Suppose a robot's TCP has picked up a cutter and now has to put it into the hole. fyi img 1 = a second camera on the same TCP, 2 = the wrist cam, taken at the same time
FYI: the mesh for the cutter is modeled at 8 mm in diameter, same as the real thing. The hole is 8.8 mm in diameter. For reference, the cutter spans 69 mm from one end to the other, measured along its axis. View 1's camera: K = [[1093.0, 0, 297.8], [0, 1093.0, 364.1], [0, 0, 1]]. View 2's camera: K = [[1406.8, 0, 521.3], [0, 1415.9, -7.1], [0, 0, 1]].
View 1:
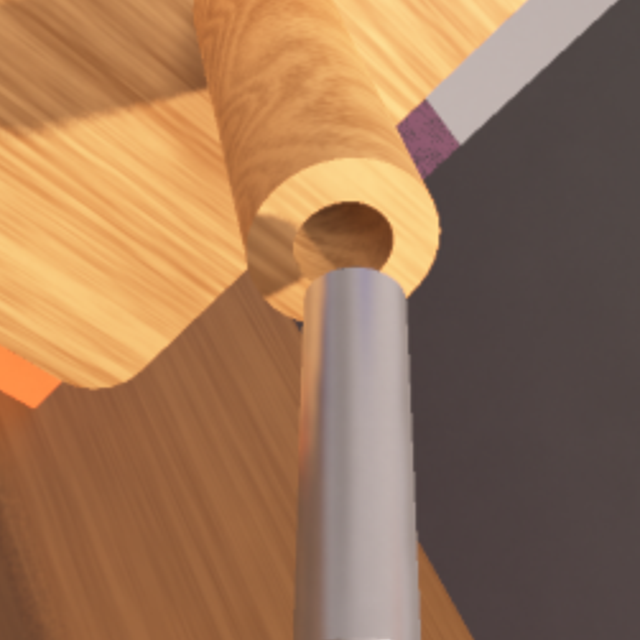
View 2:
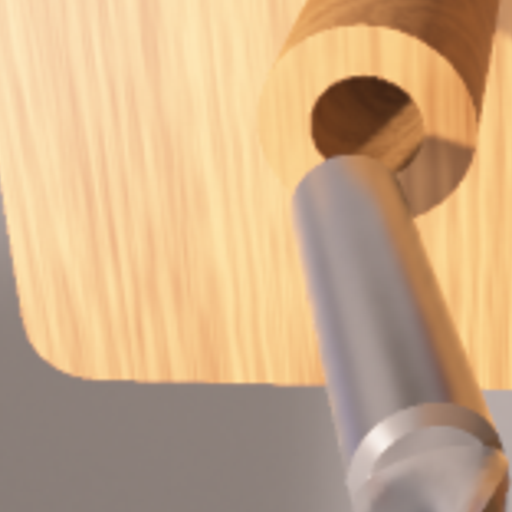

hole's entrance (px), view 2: [366, 128]
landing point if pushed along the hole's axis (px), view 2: [364, 144]
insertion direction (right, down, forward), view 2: [0.05, -0.37, 0.93]
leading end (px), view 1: [354, 294]
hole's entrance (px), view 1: [343, 246]
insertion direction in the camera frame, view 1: [-0.16, -0.62, 0.77]
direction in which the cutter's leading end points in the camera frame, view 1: [0.03, -0.80, 0.61]
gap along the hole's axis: 9 mm
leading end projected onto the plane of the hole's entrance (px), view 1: [334, 235]
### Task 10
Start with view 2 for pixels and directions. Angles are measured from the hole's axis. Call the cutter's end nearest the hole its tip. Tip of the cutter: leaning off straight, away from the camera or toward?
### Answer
Away
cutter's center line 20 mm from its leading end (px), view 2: [393, 360]
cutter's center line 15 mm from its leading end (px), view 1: [355, 456]
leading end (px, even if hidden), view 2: [346, 202]
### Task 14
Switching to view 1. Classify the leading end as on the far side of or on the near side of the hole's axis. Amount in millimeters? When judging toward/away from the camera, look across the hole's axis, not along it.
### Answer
1 mm to the near side
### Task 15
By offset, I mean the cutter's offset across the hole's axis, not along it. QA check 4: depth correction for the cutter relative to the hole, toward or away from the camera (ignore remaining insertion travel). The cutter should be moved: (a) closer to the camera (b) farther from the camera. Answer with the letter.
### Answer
b
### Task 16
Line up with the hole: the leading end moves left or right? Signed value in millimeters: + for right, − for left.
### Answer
0
